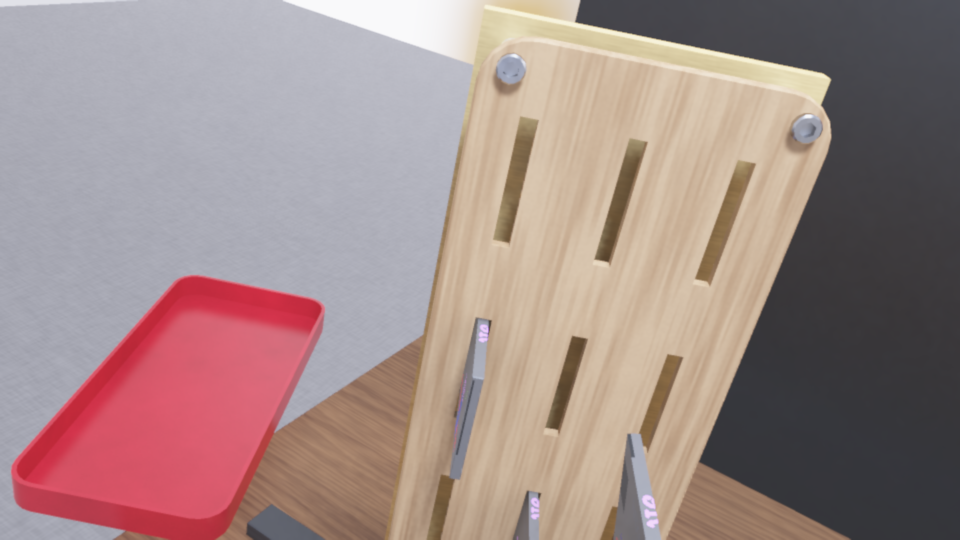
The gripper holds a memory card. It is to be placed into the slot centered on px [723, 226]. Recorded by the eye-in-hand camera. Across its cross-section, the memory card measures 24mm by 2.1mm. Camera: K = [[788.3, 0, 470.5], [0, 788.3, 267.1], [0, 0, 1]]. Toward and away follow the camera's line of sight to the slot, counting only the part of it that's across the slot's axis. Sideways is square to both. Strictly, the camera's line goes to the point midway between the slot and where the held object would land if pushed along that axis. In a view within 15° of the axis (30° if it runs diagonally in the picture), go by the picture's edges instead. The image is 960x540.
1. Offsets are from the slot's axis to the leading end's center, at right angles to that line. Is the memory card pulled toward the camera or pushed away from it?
pushed

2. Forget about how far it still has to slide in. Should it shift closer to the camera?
Yes

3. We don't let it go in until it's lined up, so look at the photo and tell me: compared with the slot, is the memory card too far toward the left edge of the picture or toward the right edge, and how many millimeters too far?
Toward the left edge, 29.2 mm

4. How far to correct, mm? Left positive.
-29.2 mm

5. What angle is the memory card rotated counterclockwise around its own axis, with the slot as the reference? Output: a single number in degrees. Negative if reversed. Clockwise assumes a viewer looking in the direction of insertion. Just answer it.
10

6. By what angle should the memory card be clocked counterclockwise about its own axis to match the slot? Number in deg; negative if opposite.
-10
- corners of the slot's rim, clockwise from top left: (737, 159), (756, 163), (709, 287), (692, 284)
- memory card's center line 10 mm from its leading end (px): (633, 535)
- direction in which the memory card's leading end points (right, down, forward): [0.07, -0.45, 0.89]
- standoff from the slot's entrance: 32.0 mm
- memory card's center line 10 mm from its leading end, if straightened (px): (633, 535)
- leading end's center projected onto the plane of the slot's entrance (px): (607, 378)
